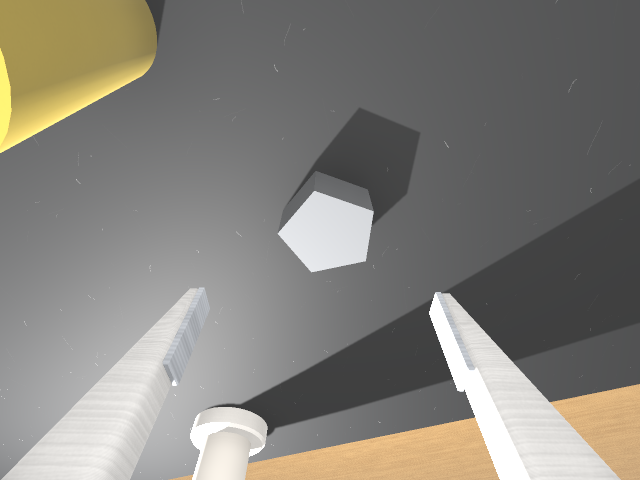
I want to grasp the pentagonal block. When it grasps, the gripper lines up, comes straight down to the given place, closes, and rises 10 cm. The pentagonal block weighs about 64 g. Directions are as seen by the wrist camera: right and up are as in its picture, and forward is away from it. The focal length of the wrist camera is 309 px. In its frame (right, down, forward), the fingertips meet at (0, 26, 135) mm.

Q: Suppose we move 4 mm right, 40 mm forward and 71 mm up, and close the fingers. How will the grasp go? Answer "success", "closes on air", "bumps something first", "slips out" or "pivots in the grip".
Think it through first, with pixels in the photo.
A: Open fingertips: (240, 159) and (413, 162)
Their height above the table: 19 mm
Way in: clear.
Between the pads: nothing. They close 7 mm to the side of it.
Answer: closes on air
